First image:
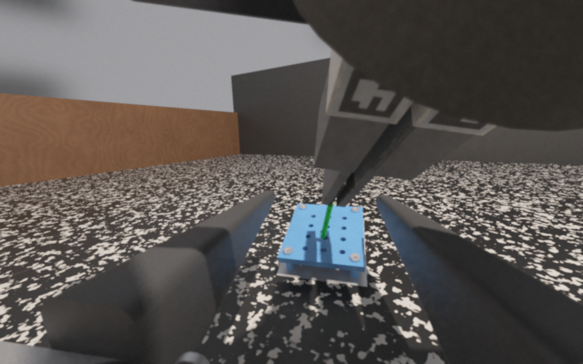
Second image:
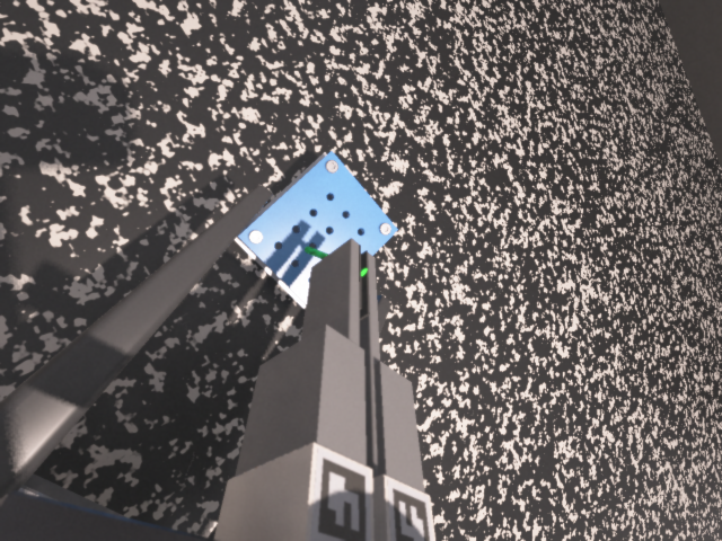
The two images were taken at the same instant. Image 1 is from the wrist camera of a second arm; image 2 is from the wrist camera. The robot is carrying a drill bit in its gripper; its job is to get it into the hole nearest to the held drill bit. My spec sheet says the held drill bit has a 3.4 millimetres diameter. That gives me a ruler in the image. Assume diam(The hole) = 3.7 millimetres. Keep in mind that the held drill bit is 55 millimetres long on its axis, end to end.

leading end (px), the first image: (322, 237)
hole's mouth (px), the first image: (325, 237)
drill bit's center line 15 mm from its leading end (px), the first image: (327, 218)
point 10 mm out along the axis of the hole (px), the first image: (324, 225)
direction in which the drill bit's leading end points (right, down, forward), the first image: [-0.12, 0.87, 0.48]
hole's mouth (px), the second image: (312, 246)
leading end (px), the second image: (307, 249)
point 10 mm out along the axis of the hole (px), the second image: (317, 246)
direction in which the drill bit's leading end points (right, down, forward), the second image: [-0.47, -0.19, 0.86]
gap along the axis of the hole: 2.9 mm
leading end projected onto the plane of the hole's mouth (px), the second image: (306, 249)
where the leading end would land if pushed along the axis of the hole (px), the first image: (322, 240)
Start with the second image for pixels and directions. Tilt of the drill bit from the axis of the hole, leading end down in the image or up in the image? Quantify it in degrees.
8° up
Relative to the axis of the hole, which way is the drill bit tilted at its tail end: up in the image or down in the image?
down
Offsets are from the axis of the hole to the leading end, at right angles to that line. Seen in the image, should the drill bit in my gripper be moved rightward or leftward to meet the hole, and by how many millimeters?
Rightward, 3.1 mm
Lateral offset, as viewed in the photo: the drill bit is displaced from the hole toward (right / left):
Left
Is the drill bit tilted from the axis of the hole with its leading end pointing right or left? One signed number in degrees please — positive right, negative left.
-9
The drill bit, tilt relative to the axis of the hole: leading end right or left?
left
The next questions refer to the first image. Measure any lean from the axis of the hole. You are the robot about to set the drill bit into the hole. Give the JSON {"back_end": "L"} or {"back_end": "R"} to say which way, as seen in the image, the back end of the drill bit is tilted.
{"back_end": "R"}
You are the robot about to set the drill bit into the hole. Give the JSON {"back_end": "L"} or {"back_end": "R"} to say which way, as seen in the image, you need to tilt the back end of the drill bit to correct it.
{"back_end": "L"}
